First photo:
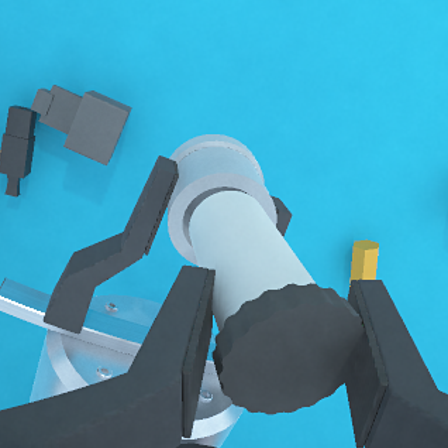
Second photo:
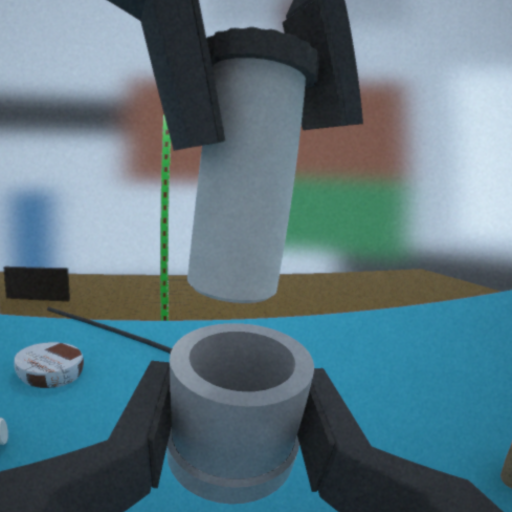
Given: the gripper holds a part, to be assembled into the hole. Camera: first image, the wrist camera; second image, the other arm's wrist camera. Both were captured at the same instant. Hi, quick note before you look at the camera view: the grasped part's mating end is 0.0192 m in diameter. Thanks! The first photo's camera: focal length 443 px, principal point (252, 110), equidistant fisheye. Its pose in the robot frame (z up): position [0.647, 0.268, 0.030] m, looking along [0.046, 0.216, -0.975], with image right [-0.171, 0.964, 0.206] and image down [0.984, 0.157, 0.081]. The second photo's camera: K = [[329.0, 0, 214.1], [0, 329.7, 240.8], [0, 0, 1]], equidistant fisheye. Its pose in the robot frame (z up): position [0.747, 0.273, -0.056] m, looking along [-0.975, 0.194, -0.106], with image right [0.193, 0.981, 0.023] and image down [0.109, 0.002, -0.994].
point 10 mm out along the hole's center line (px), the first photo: (227, 241)
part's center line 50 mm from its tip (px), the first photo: (296, 364)
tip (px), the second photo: (231, 287)
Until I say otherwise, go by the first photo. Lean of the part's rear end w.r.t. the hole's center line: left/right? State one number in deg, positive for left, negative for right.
-5
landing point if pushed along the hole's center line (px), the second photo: (227, 342)
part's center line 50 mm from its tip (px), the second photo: (261, 52)
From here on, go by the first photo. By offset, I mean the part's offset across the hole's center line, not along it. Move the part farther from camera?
Yes
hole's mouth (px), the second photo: (242, 357)
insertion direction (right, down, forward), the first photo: [-0.18, -0.23, 0.96]
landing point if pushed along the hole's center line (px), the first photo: (220, 201)
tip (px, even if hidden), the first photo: (227, 224)
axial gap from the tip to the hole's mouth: 13.7 mm
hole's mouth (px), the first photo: (222, 223)
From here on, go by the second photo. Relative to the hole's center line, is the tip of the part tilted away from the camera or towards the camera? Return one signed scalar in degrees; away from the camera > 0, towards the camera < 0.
-3
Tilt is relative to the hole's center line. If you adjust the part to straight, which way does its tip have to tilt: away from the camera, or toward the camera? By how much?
Away from the camera, 3 degrees
